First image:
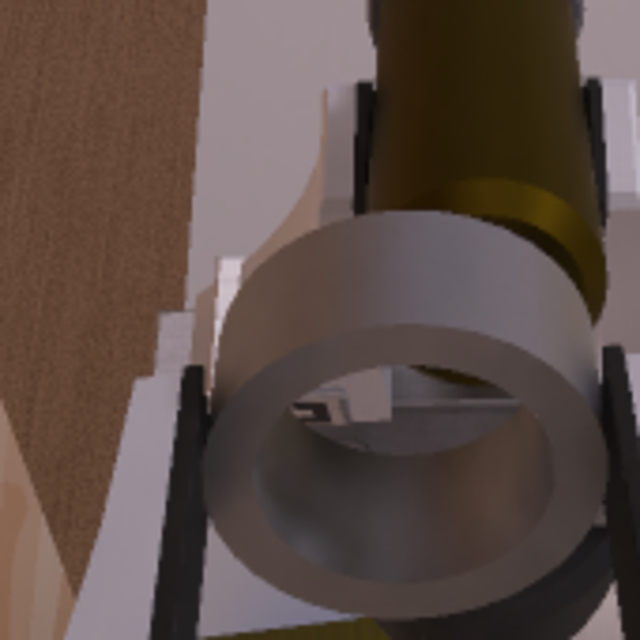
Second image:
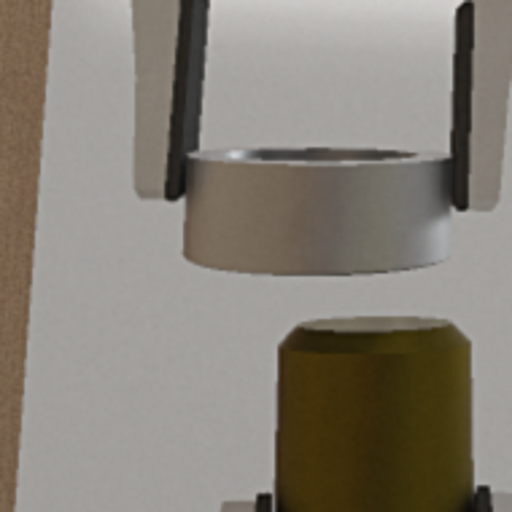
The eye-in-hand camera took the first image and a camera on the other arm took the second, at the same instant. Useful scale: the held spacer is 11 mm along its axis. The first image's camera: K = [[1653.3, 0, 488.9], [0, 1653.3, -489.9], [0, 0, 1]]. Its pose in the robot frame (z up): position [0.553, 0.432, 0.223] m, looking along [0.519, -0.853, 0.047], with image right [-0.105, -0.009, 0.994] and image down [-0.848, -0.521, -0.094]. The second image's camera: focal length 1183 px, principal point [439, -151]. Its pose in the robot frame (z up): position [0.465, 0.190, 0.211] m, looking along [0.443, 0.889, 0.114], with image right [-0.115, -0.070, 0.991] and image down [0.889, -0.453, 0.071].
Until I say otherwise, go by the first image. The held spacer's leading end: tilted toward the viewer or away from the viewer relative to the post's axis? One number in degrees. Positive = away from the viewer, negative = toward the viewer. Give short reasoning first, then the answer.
Leading end at [406, 353]
10 mm back along its center line: [405, 468]
If it were straight, that would be at [403, 456]
The difference has a component of 12.3 px away from the viewer
At about 11.25 px/mm, that's 12.3 / 11.25 = 1.1 mm
Its back end leans asin(1.1 / 10) = 6° that way, so its leading end points toward the viewer
Answer: -6
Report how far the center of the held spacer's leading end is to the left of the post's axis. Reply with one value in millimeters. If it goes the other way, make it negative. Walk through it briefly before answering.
Leading end at [406, 353], post at [485, 302]
Gap along the axis ≈ 7.1 mm
Pushed straight on, it lands at [408, 289]
Its miss has a component of 76.3 px to the left
Scale that way ≈ 12.06 px/mm
Offset = 76.3 / 12.06 = 6.3 mm
Answer: 6.3
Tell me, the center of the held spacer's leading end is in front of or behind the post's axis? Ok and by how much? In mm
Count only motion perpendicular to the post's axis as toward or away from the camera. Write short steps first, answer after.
The first image: leading end at [406, 353], post at [485, 302]
The second image: leading end at [318, 254], post at [375, 323]
Let g be the gap along the axis, d the offset away from the first image's camera, and s the offset to the right in the first image
s ≈ -6.3 mm
In the first image it looks 3.4 mm out along the axis: 0.65 g + 0.76 d + 0.02 s = 3.4
In the second image it looks 7.2 mm out along the axis: 1.0 g - 0.09 d = 7.2
Solving: g = 7.1 mm, d = -1.4 mm
Answer: In front, 1.4 mm
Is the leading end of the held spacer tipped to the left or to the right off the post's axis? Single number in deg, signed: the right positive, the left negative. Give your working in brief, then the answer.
Leading end at [406, 353]
10 mm back along its center line: [405, 468]
If it were straight, that would be at [403, 456]
The difference has a component of 1.8 px to the right
At about 13.73 px/mm, that's 1.8 / 13.73 = 0.1 mm
Its back end leans asin(0.1 / 10) = 1° that way, so its leading end points to the left
Answer: -1
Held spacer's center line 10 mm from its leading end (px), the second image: [321, 161]
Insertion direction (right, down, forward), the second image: [0.01, 0.96, -0.29]
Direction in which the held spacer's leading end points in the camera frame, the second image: [-0.01, 0.98, -0.18]
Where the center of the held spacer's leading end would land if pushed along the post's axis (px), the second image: [317, 322]
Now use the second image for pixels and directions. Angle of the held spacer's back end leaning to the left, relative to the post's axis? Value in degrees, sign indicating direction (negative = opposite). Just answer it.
-1
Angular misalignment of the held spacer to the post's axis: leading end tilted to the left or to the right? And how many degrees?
Left, 1 deg
